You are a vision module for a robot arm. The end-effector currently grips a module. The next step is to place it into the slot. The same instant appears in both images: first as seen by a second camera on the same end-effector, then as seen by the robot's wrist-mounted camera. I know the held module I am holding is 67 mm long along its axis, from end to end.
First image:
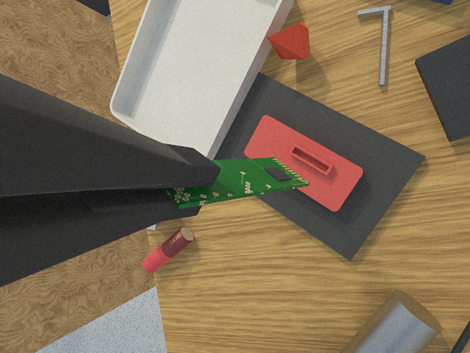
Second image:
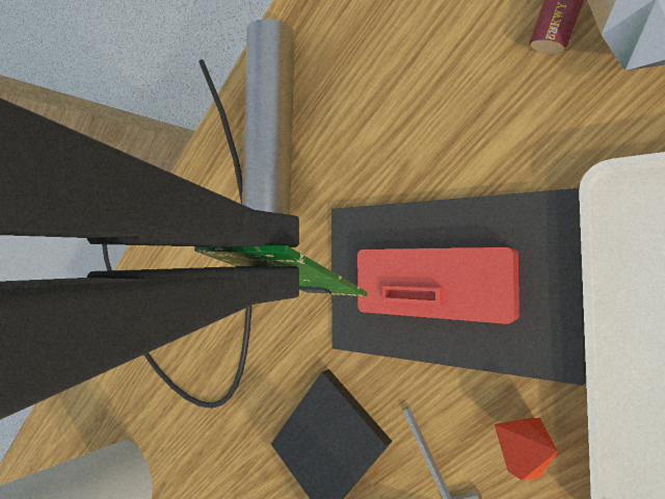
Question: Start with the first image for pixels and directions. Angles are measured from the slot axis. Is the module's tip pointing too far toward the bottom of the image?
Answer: No
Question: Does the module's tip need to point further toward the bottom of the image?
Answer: Yes
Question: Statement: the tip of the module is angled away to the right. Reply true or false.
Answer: true
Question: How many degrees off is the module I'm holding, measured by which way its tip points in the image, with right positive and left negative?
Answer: 20.0°
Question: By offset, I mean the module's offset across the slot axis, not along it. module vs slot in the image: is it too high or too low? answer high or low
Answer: low
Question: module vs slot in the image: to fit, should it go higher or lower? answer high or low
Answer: high
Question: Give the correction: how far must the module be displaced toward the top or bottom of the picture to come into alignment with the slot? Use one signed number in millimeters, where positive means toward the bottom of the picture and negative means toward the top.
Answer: -6.1 mm
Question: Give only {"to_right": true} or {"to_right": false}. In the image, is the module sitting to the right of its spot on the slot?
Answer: {"to_right": true}
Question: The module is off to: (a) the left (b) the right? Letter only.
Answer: b
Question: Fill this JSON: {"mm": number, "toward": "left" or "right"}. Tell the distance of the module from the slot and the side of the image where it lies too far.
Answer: {"mm": 1.6, "toward": "right"}
